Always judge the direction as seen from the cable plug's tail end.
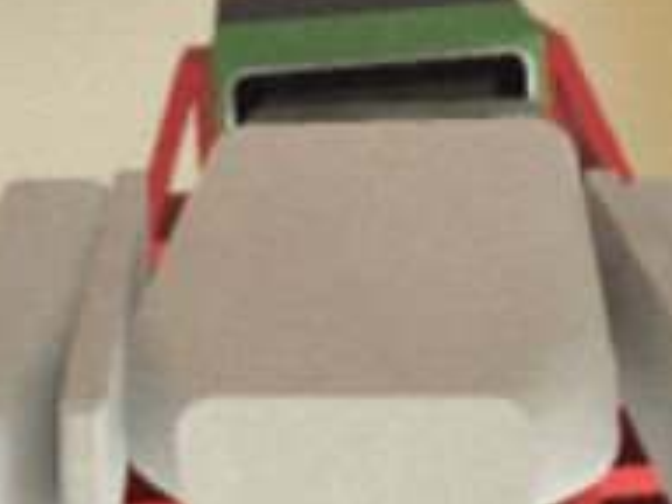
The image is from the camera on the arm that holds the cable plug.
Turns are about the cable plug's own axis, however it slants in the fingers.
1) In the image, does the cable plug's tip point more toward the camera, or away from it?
away

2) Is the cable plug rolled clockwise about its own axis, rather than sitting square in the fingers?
no
